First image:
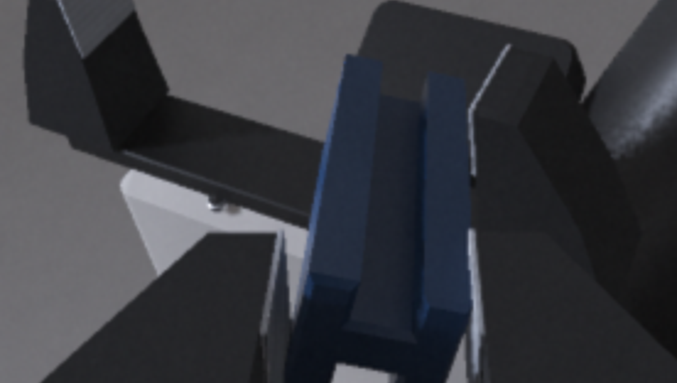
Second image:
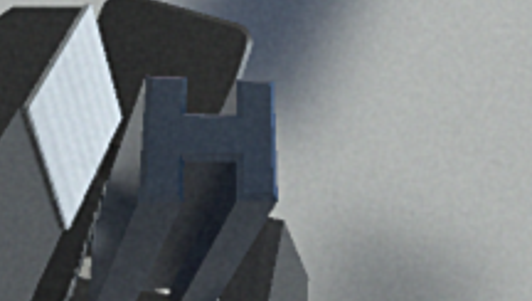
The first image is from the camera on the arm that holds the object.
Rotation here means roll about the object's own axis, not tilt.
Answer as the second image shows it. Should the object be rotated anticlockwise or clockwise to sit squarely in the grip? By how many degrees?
Clockwise, 13°
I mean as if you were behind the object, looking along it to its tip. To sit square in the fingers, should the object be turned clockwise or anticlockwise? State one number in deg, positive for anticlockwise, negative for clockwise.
13
